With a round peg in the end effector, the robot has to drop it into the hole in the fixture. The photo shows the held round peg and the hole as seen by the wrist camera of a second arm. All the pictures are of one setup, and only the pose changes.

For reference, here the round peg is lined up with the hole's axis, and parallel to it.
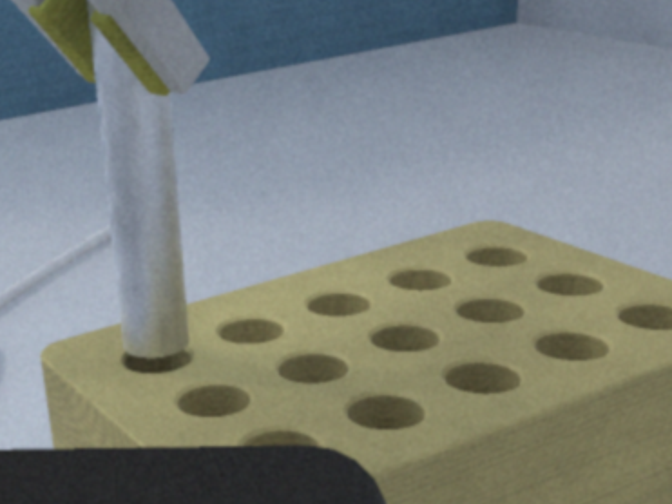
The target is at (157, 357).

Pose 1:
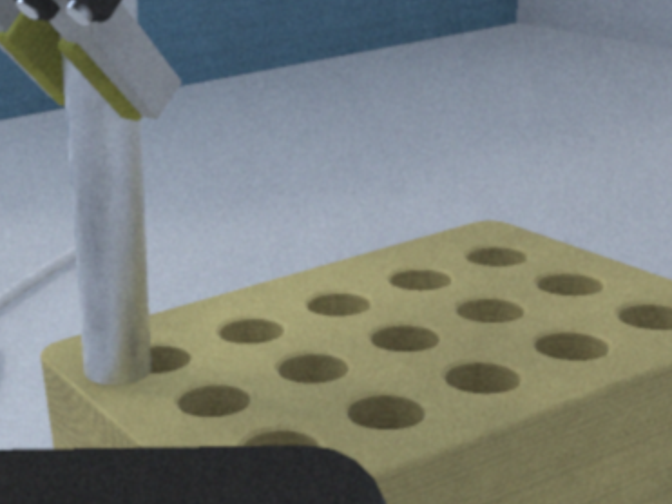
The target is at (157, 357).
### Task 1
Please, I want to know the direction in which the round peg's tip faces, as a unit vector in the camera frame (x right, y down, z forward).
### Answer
[0.03, 0.88, 0.48]

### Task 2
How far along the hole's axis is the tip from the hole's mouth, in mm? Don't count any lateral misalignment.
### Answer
1.2 mm

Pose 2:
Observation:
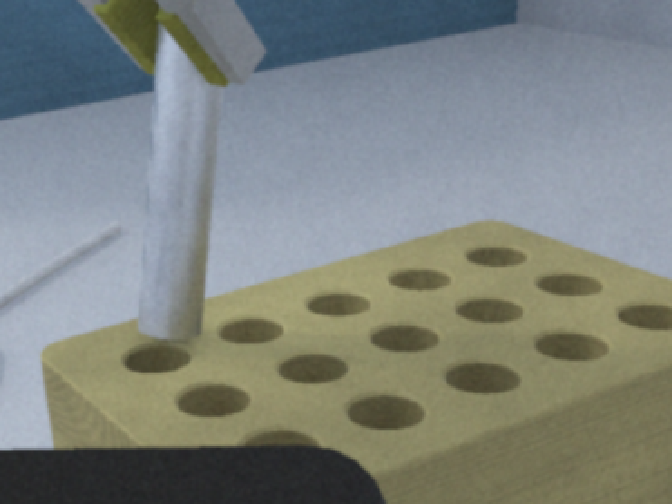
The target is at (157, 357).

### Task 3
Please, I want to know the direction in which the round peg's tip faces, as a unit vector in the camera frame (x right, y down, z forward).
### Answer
[-0.07, 0.92, 0.39]

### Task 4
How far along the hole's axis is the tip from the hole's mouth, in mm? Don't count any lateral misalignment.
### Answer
2.6 mm

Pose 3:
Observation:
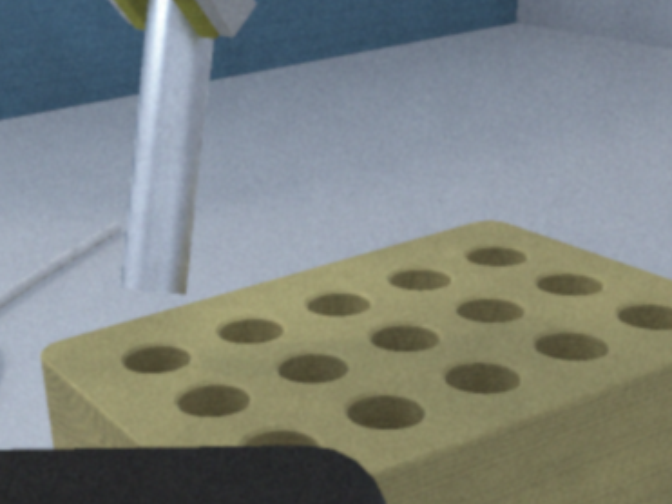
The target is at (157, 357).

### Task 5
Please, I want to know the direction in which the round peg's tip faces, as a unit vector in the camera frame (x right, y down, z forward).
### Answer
[-0.10, 0.99, 0.13]

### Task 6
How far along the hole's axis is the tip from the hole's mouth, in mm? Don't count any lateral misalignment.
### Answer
16.0 mm

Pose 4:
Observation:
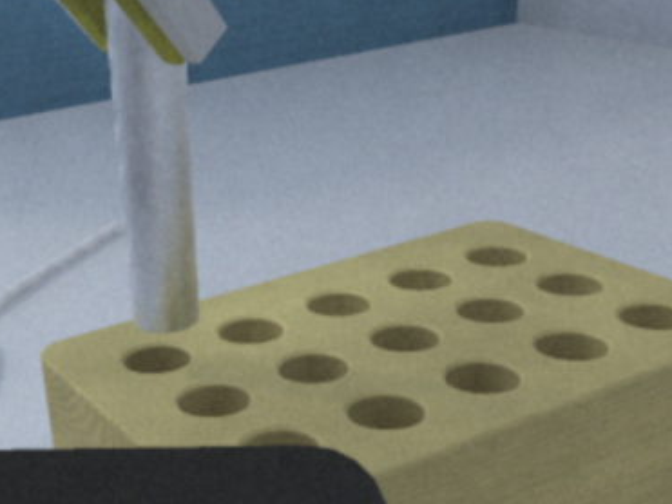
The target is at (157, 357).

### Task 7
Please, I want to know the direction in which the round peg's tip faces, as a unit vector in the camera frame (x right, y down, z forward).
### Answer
[0.07, 0.83, 0.55]

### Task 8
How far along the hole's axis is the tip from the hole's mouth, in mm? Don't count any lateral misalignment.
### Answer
11.0 mm

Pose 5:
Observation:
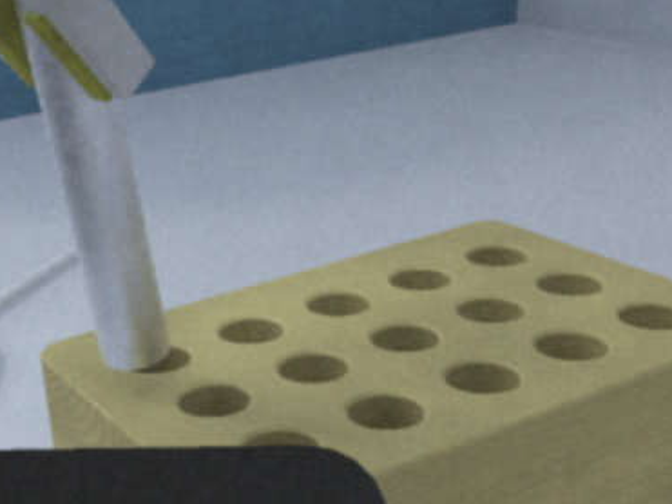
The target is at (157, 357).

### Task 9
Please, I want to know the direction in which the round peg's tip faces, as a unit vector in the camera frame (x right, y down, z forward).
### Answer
[0.18, 0.82, 0.54]

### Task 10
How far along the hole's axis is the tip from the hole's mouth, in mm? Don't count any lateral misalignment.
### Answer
7.5 mm

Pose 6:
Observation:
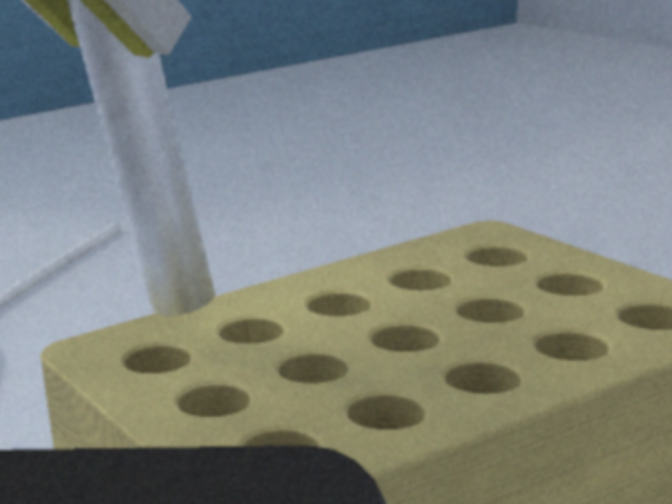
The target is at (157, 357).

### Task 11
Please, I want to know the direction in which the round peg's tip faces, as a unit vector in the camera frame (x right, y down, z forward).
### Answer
[0.24, 0.83, 0.51]

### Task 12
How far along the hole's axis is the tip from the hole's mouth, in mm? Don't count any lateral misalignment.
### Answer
11.8 mm
